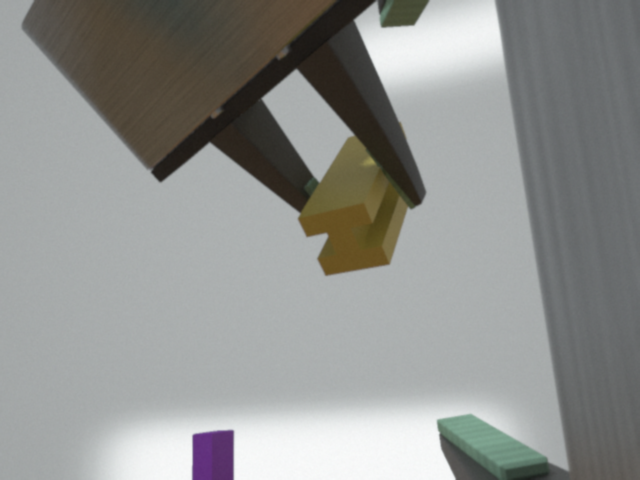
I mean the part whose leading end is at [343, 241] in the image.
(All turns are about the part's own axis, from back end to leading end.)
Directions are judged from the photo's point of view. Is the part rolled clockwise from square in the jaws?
yes
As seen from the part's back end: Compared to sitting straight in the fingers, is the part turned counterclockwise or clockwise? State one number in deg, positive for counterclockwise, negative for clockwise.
17
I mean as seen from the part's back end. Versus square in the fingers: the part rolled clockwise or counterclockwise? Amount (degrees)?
counterclockwise, 17 degrees
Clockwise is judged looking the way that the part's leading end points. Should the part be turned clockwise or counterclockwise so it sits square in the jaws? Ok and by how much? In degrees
clockwise, 17 degrees
